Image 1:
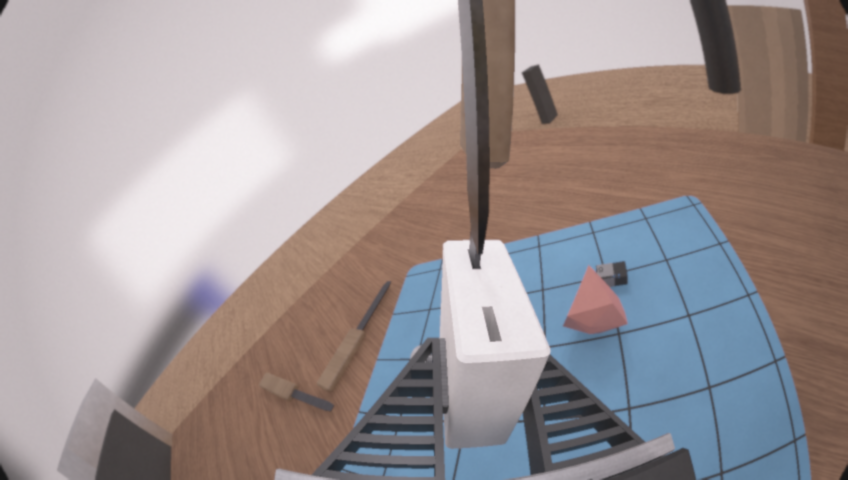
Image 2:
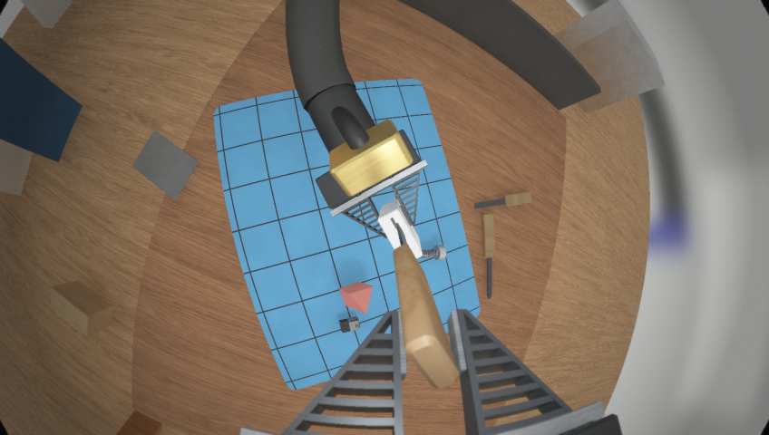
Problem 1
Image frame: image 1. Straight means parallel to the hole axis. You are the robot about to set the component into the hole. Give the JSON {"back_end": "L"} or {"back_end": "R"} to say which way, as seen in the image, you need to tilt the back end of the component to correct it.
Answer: {"back_end": "R"}

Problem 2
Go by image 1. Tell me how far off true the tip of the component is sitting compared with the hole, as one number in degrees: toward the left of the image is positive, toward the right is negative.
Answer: -4°

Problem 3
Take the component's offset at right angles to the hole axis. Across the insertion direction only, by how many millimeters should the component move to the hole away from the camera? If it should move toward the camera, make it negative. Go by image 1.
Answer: +2.9 mm

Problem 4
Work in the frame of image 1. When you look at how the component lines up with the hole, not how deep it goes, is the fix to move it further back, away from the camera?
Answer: Yes

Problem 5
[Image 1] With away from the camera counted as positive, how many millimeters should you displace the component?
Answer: 2.9 mm

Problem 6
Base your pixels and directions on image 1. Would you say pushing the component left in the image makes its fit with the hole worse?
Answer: Yes

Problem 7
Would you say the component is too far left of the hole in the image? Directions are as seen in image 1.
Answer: Yes

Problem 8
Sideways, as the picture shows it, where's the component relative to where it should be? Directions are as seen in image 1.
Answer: Too far left

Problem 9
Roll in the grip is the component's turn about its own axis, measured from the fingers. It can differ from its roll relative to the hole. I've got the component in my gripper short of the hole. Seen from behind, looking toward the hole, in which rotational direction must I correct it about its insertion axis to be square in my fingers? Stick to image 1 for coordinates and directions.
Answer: Clockwise

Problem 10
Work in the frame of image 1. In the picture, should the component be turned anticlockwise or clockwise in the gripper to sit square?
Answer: clockwise

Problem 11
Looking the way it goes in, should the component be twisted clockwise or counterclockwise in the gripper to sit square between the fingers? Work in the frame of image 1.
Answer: It should be twisted clockwise in the gripper.
